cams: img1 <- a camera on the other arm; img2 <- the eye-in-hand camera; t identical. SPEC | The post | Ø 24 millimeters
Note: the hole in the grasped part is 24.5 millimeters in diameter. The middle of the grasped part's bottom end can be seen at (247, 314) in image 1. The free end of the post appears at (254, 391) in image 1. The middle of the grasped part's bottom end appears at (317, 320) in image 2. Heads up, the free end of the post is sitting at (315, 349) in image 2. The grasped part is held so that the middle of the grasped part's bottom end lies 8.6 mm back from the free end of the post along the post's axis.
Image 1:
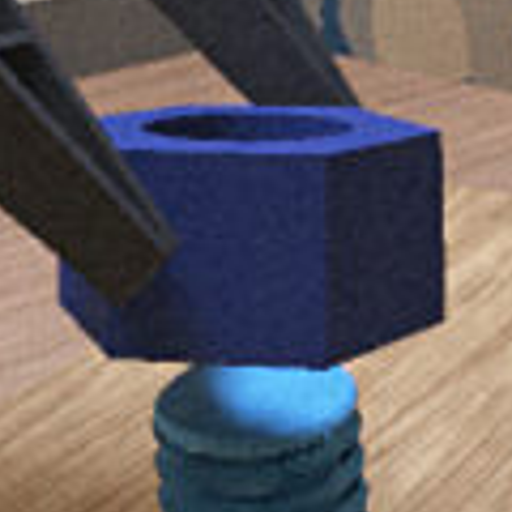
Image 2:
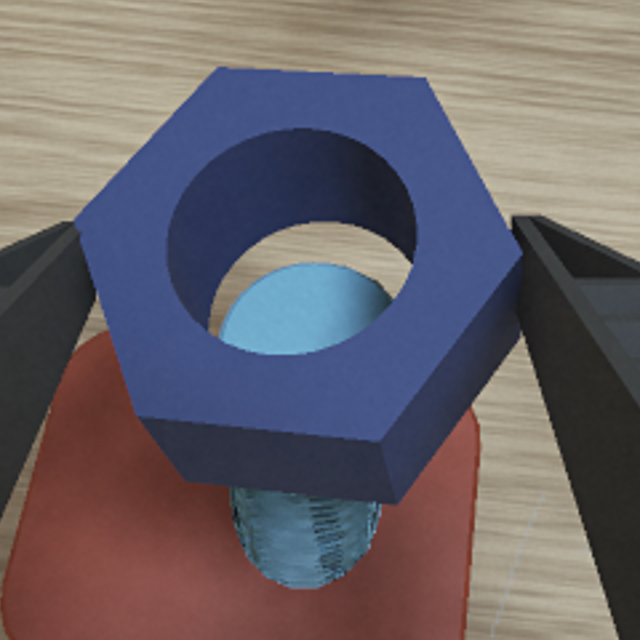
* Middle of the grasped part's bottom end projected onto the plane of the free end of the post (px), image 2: (315, 349)
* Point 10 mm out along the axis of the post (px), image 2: (318, 314)
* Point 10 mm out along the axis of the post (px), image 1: (246, 301)

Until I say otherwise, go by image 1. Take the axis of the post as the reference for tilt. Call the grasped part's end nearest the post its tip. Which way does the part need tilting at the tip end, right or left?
Right

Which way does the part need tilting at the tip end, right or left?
Right
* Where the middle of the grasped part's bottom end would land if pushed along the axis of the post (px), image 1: (254, 391)
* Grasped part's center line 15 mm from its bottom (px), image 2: (298, 260)

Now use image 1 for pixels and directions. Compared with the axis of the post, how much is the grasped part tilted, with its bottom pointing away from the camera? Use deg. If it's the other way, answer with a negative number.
-7

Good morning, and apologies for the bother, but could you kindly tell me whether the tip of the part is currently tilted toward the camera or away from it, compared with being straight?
Toward
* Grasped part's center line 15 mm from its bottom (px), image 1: (247, 175)

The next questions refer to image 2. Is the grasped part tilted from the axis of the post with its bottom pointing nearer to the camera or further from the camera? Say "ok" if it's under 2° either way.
ok
